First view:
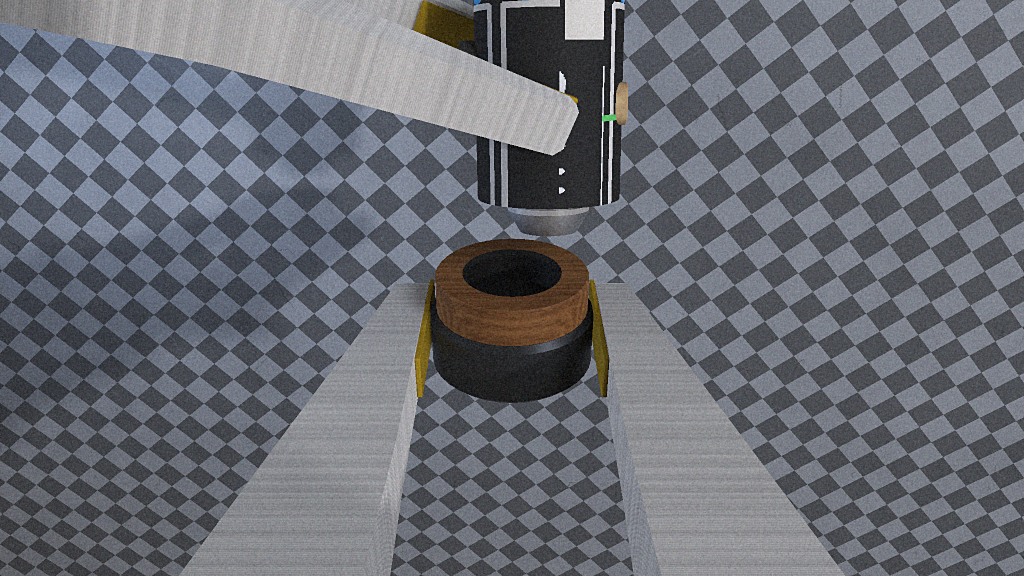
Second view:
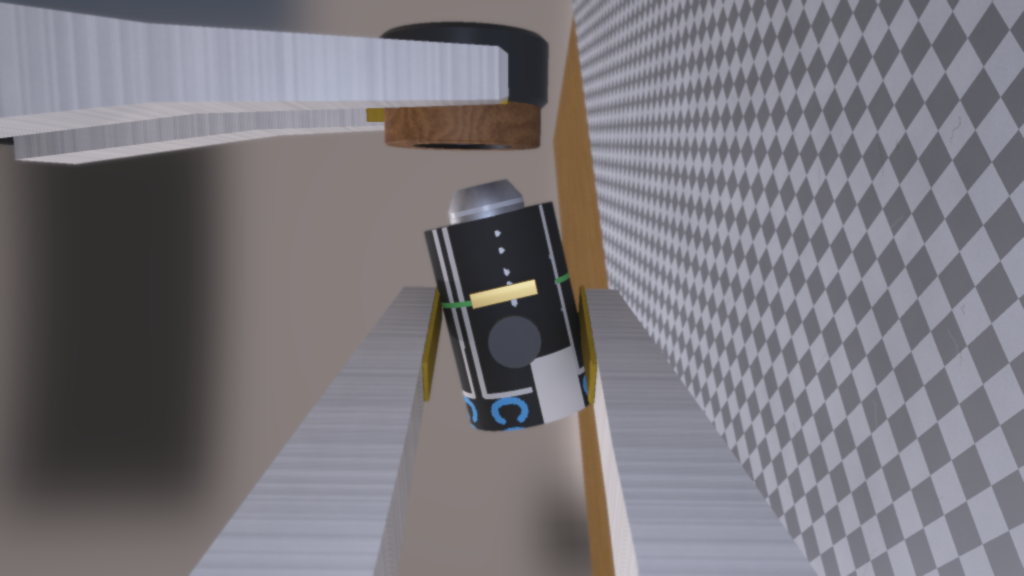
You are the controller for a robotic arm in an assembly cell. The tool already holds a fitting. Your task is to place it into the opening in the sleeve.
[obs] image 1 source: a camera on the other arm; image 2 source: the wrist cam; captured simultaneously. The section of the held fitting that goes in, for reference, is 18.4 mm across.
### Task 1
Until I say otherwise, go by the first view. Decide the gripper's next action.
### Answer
Tilt the fitting's rear end 14 deg toward the viewer, pivoting on its tip. Move the fitting 8.2 mm to the left and 4.1 mm toward the viewer. Then slide it straight in.
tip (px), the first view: (548, 230)
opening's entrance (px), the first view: (512, 271)
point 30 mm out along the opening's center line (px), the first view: (512, 147)
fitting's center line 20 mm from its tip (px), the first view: (548, 142)
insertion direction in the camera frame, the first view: [0.00, 0.87, 0.49]
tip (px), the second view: (480, 185)
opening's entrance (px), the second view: (463, 146)
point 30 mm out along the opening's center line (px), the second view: (462, 276)
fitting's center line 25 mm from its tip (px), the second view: (504, 285)
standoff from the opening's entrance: 8.7 mm
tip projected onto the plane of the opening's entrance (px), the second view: (481, 148)
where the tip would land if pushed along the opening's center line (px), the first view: (547, 263)
